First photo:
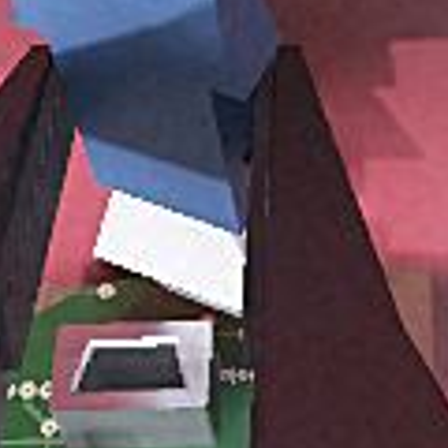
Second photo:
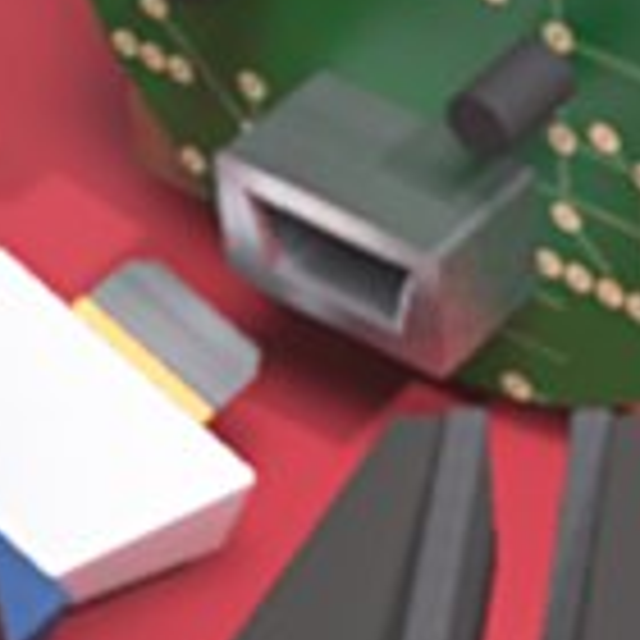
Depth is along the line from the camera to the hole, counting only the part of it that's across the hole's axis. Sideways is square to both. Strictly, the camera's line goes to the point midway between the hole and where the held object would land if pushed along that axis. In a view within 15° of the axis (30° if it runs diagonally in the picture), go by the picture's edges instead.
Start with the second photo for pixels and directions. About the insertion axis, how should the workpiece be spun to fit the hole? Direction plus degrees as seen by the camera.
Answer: CCW 24°
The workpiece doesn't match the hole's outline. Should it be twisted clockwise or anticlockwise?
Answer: anticlockwise
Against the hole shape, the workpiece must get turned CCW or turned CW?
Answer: CCW
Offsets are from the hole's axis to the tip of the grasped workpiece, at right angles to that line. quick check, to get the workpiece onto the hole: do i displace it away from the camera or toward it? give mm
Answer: toward the camera, 11.7 mm
